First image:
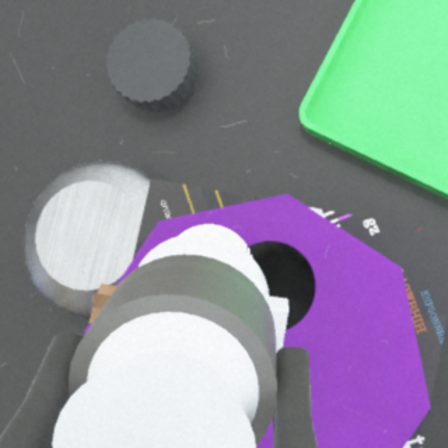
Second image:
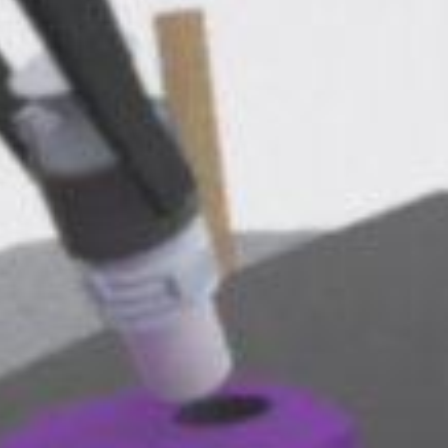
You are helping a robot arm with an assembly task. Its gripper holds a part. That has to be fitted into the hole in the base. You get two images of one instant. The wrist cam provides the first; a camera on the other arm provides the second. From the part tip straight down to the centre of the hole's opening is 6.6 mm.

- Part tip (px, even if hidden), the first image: (210, 265)
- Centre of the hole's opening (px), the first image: (269, 286)
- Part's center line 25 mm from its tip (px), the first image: (200, 298)
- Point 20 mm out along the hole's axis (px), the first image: (255, 280)
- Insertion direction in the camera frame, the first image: [0.13, 0.10, 0.99]
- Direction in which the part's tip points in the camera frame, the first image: [-0.03, -0.29, 0.96]
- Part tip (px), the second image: (188, 373)
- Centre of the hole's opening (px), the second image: (223, 410)
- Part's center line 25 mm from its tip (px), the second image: (158, 295)
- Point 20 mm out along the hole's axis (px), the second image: (211, 329)
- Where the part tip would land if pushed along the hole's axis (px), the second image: (191, 398)
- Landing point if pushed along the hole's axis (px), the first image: (216, 268)
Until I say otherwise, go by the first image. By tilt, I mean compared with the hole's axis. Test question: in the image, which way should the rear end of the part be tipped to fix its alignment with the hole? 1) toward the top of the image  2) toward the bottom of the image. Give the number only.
1
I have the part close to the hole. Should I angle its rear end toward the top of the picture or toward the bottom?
Top
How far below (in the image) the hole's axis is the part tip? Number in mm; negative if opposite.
-5.1
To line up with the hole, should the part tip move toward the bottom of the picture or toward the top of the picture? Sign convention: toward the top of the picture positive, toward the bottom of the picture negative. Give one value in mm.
-5.1
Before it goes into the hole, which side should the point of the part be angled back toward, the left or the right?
It should be angled back toward the right.
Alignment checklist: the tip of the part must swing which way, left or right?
right
